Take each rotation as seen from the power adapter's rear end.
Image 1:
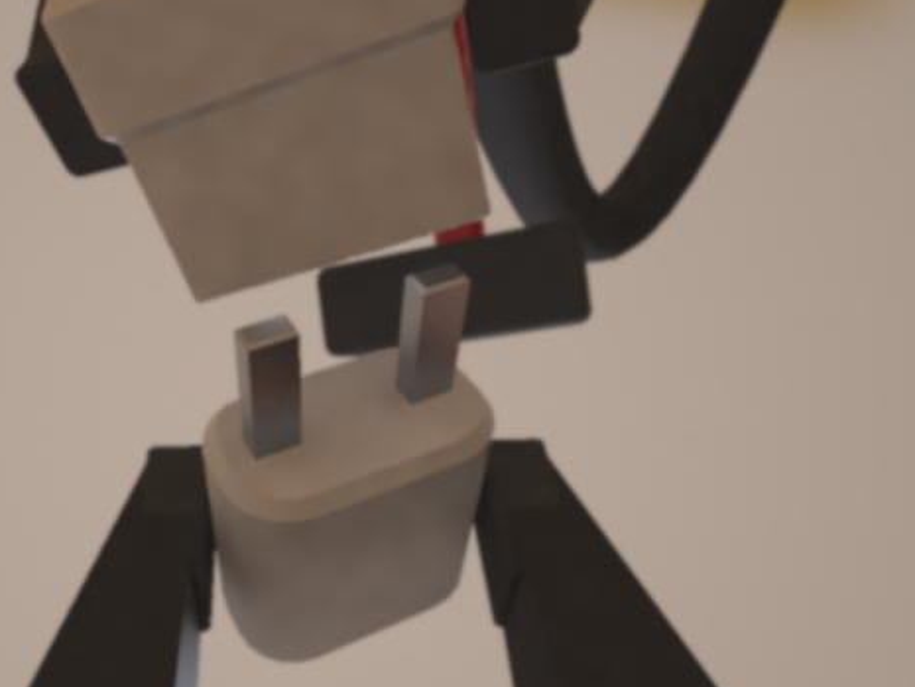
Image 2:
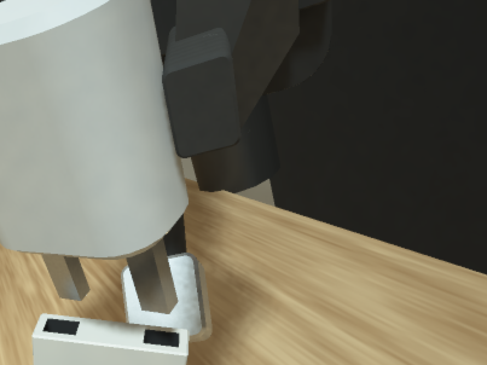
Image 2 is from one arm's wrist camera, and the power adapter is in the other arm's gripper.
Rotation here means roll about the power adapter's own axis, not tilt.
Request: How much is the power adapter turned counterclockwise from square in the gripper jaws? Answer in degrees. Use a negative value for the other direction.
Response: -24
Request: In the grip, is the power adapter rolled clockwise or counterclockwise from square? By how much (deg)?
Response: 24° clockwise
